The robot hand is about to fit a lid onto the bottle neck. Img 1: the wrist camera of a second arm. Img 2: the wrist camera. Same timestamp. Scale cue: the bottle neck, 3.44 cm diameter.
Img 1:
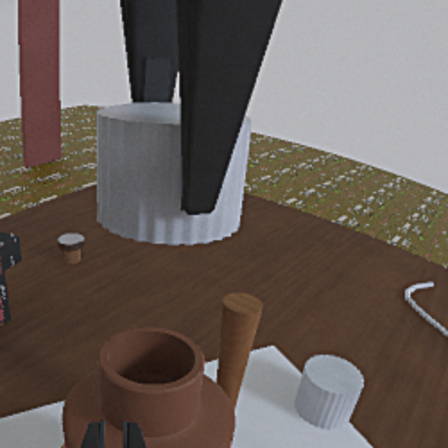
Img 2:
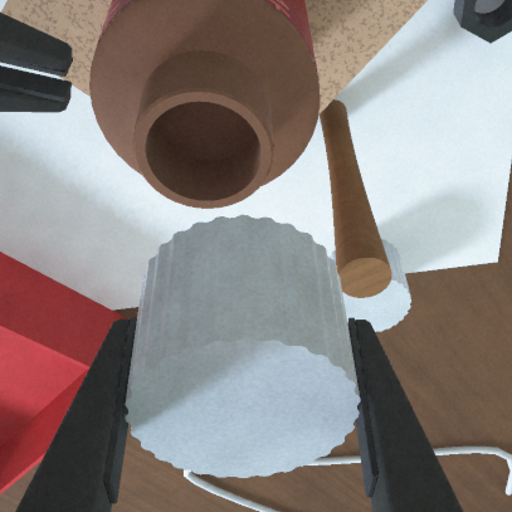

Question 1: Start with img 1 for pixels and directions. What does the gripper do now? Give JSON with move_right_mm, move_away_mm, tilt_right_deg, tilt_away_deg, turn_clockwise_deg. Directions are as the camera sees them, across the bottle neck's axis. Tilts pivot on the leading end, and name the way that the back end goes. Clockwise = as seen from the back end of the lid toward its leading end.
{"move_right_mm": -2.7, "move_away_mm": -10.7, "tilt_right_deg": 0, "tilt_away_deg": 0, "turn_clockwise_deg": 0}
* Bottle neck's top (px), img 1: [151, 356]
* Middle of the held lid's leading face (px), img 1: [168, 216]
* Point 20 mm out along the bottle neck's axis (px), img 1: [154, 302]
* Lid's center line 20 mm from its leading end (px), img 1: [172, 150]
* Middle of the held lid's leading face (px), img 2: [242, 293]
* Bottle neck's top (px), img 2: [203, 154]
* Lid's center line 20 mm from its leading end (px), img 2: [244, 367]
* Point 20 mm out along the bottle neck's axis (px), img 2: [200, 203]
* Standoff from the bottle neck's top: 43.3 mm
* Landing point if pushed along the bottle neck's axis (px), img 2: [242, 174]
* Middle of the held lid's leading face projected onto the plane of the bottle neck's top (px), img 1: [160, 337]
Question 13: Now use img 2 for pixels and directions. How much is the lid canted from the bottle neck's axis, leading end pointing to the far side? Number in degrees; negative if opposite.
0
